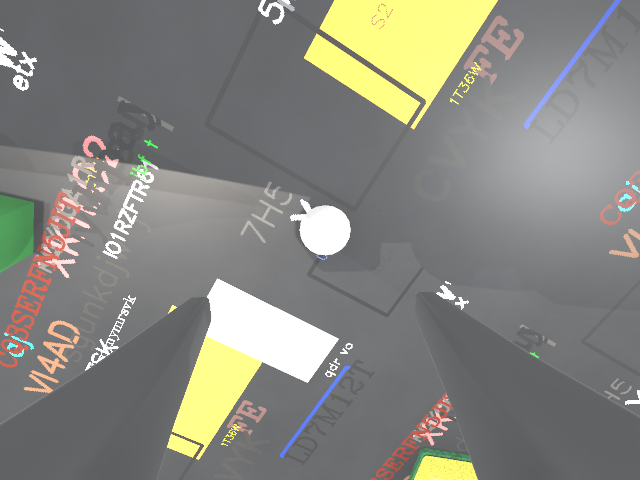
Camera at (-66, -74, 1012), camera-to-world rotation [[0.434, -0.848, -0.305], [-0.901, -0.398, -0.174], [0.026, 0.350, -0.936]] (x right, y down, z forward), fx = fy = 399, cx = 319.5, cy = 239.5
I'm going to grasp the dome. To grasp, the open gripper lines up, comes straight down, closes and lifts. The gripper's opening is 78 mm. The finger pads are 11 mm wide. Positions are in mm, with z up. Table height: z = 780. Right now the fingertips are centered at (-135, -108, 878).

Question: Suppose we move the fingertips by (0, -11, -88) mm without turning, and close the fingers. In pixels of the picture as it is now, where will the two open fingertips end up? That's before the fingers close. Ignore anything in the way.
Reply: (262, 239) and (394, 236)

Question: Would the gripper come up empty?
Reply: Yes.

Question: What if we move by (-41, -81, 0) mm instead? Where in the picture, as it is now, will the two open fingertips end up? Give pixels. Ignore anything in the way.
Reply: (351, 449) and (524, 443)

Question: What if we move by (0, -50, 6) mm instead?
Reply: (330, 363) and (529, 358)

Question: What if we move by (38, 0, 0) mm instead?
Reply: (248, 221) and (469, 217)

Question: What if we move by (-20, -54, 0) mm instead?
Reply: (315, 395) and (500, 390)
